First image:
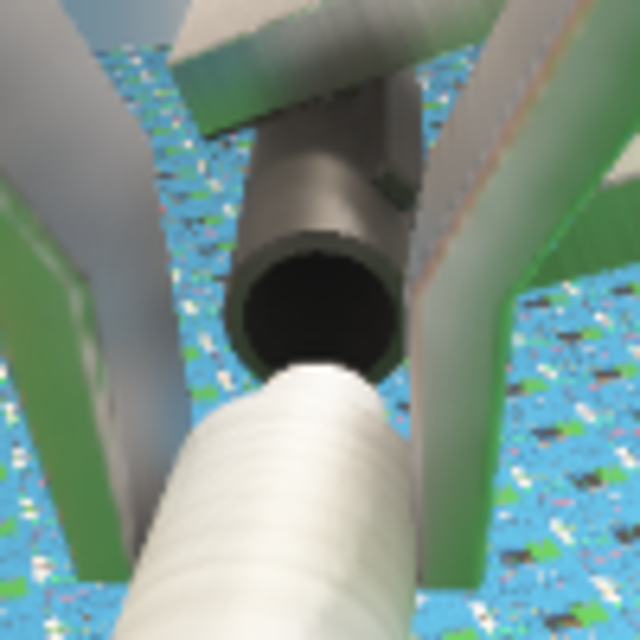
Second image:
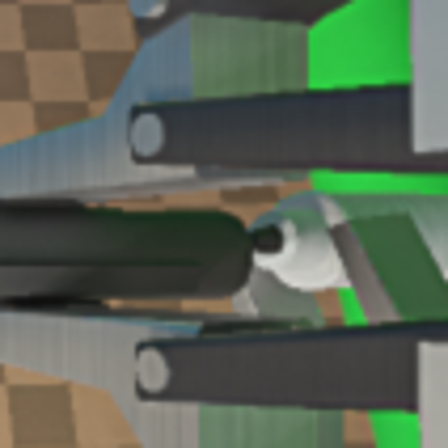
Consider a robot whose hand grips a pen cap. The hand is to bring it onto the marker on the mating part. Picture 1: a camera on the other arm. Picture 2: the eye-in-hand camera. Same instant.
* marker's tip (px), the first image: (331, 380)
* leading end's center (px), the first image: (320, 319)
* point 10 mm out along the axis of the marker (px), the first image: (349, 309)
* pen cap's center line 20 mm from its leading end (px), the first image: (327, 210)
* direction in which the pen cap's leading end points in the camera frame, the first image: [0.13, 0.49, -0.86]
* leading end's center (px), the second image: (220, 254)
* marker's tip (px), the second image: (248, 240)
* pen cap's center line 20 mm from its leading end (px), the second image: (114, 254)
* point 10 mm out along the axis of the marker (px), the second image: (203, 241)
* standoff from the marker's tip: 5.4 mm
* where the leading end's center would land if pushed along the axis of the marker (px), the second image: (244, 254)
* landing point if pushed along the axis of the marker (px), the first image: (309, 358)
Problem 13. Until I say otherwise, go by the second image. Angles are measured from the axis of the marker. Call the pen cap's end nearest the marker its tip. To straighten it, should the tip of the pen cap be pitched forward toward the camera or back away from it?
The tip should be pitched back away from the camera.
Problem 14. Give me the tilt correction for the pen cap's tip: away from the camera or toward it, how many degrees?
Away from the camera, 7°
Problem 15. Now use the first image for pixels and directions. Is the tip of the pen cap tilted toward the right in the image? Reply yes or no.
yes
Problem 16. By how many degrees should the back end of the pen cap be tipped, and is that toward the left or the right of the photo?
5°, toward the right.
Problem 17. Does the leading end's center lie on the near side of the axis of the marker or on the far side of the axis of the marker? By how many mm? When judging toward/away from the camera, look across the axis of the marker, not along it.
1.3 mm to the near side
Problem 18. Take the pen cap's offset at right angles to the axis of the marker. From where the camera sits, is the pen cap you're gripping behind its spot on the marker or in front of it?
In front
